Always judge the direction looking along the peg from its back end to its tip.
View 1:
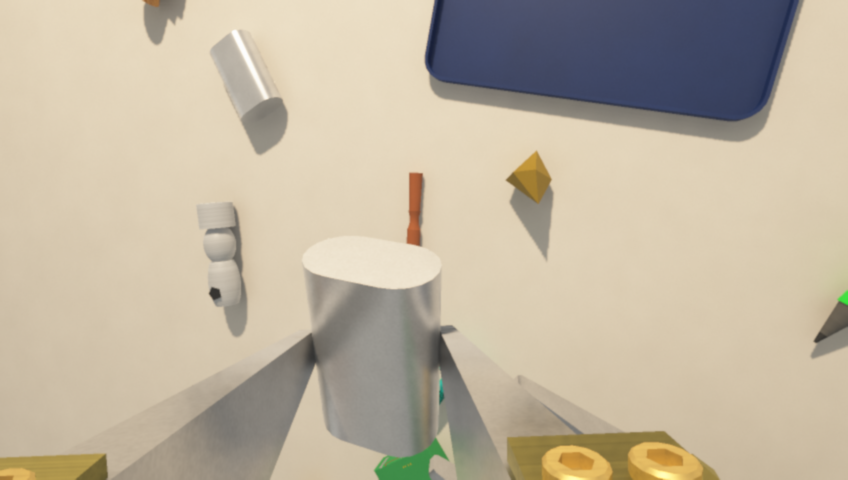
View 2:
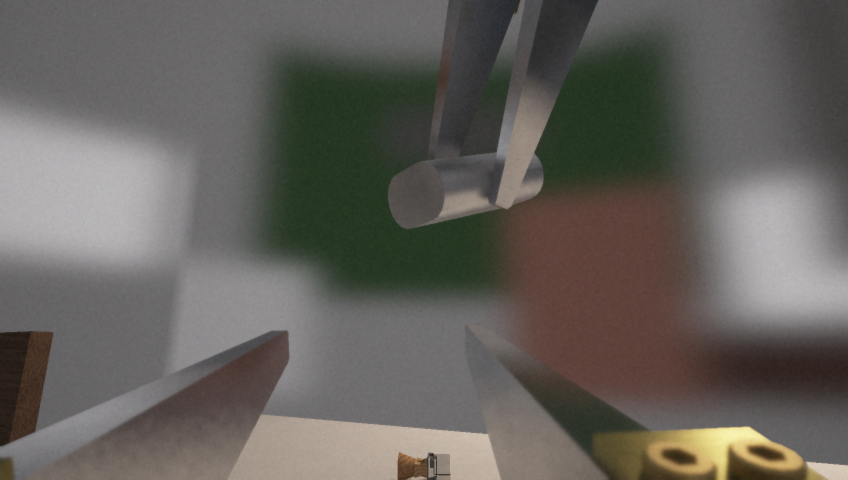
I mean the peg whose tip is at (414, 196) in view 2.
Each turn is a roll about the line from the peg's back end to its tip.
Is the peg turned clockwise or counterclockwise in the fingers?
clockwise
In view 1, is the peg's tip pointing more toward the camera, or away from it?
away
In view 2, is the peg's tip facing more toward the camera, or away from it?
toward
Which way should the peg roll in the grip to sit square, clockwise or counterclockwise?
counterclockwise
